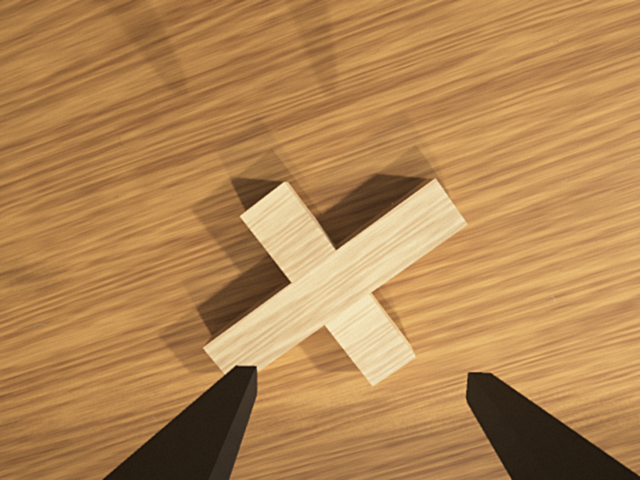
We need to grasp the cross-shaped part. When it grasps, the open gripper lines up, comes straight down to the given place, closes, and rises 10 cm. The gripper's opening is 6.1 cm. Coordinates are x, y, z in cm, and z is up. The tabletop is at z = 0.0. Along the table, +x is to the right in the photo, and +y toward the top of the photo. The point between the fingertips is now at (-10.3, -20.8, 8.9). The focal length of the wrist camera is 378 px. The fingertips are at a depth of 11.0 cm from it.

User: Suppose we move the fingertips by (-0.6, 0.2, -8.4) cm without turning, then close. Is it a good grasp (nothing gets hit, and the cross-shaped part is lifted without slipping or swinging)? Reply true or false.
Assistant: false

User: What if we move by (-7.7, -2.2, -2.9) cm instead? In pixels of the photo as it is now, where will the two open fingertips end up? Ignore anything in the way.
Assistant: (74, 388) and (231, 393)

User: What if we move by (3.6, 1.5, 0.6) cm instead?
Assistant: (386, 340) and (617, 346)

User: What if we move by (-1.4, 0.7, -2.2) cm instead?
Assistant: (228, 326) and (403, 330)

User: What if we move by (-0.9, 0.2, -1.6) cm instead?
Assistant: (240, 347) and (423, 352)

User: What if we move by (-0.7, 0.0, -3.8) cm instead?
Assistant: (258, 328) and (414, 332)

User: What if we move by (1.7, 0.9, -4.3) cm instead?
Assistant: (320, 303) and (474, 307)

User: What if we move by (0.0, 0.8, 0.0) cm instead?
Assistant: (257, 352) and (469, 357)

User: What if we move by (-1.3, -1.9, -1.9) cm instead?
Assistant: (231, 398) and (404, 403)
